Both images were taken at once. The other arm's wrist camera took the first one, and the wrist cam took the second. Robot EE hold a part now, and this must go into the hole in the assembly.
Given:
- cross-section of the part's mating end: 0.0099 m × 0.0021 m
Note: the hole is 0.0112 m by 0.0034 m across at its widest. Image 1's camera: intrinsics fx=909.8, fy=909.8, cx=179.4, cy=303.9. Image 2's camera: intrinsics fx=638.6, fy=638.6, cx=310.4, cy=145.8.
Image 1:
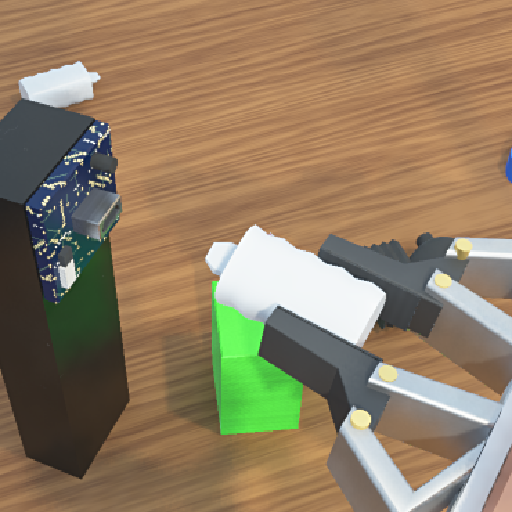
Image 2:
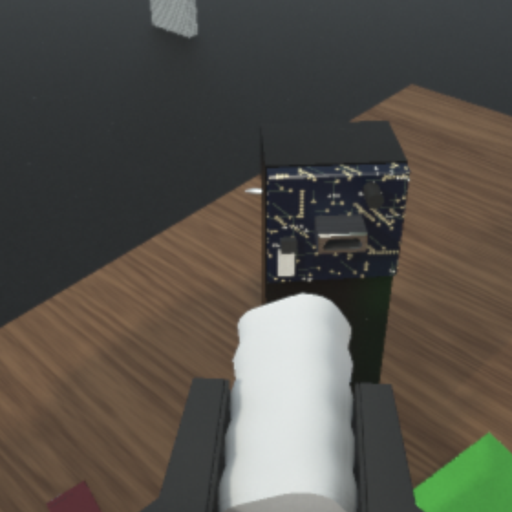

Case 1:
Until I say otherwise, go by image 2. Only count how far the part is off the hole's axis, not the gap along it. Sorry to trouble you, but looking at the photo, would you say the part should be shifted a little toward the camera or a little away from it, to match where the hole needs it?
away

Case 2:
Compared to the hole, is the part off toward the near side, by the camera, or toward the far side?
Toward the near side, 23.4 mm.

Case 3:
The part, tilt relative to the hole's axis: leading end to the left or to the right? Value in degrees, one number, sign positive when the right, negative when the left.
8

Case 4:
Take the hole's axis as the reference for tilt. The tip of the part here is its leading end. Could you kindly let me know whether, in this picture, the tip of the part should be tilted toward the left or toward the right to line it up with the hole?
The tip should be tilted toward the left.

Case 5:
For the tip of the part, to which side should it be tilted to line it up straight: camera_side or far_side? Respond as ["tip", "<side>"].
["tip", "far_side"]

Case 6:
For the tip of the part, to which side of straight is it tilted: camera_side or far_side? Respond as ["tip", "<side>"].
["tip", "camera_side"]

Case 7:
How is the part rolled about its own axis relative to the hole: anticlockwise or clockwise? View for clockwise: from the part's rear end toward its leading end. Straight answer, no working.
Anticlockwise

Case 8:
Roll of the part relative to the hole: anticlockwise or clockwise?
Anticlockwise
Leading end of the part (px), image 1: (210, 250)
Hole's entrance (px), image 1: (111, 217)
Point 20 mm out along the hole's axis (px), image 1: (167, 235)
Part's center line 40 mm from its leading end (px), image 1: (340, 317)
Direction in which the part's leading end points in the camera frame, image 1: [-0.84, -0.46, 0.28]
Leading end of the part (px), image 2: (295, 297)
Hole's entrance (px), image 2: (343, 244)
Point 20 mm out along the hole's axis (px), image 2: (354, 289)
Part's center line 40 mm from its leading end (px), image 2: (288, 476)
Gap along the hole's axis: 42.9 mm
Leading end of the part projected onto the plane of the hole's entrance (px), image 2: (280, 191)
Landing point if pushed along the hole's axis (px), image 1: (74, 208)

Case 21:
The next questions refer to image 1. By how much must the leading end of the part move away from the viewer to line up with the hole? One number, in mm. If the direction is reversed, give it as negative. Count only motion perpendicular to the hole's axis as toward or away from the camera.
27.6

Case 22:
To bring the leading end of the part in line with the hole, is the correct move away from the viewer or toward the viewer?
Away

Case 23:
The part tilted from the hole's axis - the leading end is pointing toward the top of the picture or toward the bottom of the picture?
Up

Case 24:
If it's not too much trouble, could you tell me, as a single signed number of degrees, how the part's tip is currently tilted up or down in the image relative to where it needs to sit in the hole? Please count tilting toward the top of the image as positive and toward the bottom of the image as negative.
+10°
